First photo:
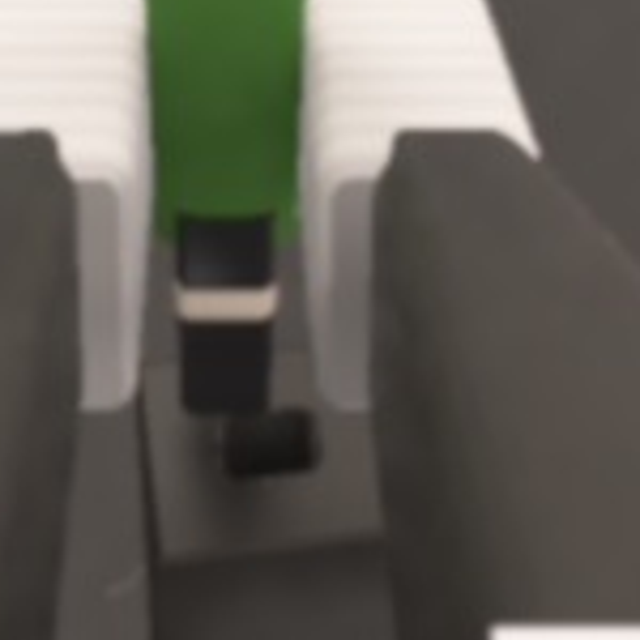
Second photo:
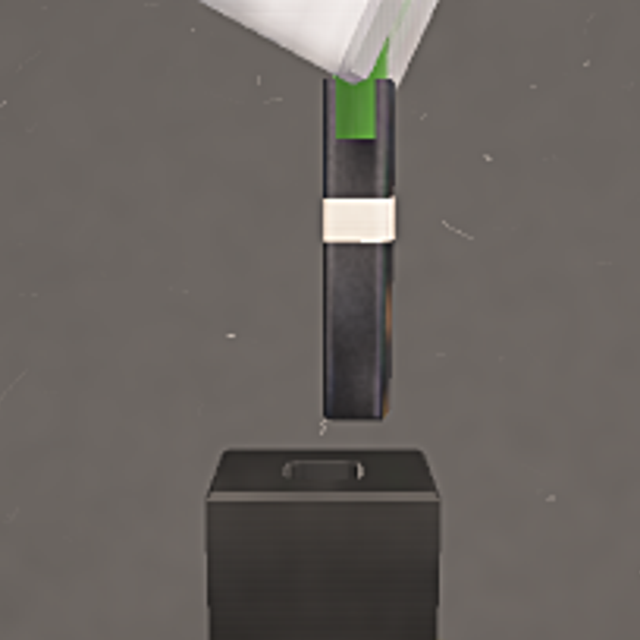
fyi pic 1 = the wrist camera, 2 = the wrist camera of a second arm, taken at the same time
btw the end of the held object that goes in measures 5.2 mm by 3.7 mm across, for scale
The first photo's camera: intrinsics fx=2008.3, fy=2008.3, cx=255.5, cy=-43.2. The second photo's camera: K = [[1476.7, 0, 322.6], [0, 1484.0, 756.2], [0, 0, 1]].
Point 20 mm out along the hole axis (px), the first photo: (275, 233)
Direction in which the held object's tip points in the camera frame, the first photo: [-0.01, 0.70, 0.71]
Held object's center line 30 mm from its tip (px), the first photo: (225, 35)
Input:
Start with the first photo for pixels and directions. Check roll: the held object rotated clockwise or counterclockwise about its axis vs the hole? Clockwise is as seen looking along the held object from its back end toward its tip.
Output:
Clockwise
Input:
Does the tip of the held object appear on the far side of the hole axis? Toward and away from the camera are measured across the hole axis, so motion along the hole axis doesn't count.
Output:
Yes
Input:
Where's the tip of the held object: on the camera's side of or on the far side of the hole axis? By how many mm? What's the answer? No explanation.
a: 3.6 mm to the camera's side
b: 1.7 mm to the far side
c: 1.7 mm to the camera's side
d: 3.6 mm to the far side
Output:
b
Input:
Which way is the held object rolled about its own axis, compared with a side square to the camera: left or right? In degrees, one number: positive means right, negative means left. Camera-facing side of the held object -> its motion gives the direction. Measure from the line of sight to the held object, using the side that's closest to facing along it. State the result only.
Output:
0
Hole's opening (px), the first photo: (269, 443)
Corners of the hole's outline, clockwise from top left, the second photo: (288, 460), (357, 460), (360, 478), (286, 478)
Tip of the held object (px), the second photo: (357, 414)
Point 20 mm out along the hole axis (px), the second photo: (323, 99)
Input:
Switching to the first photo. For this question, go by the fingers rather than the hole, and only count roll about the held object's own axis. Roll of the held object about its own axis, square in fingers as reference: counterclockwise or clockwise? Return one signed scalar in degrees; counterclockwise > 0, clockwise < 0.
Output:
0
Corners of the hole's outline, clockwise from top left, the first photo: (215, 416), (313, 405), (324, 469), (225, 481)
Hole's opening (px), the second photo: (323, 469)
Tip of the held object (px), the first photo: (225, 389)
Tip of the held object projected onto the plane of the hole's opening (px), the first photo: (225, 416)
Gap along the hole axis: 2.9 mm
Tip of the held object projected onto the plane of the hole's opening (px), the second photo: (357, 462)
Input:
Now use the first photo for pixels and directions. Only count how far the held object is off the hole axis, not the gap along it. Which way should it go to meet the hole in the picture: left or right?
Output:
Right
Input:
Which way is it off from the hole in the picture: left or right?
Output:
Left
